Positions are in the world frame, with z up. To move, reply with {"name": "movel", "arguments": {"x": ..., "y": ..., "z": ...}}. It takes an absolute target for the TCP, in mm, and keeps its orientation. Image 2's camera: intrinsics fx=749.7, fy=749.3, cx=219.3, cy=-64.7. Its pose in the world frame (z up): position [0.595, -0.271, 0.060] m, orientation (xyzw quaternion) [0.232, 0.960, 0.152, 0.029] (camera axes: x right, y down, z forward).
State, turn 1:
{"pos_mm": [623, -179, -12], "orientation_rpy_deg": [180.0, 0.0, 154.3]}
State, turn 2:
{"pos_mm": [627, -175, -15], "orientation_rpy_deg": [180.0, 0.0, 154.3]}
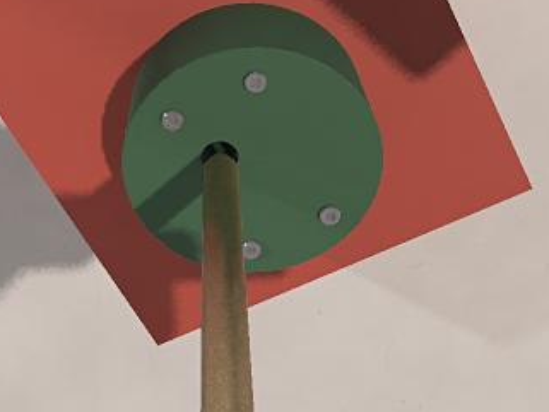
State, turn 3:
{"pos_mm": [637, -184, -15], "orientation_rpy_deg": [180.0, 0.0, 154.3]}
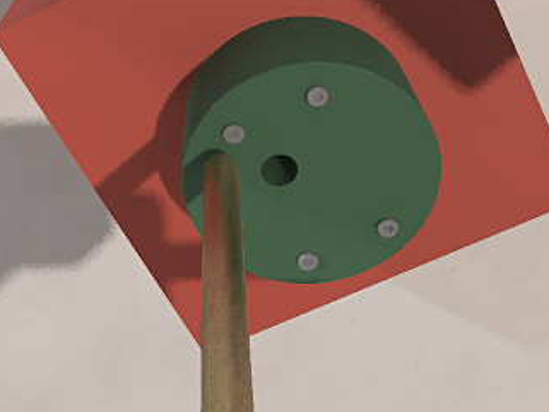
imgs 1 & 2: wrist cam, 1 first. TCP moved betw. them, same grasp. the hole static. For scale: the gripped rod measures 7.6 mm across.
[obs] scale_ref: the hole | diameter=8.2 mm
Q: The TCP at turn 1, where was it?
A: [623, -179, -12]
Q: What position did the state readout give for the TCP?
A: [637, -184, -15]
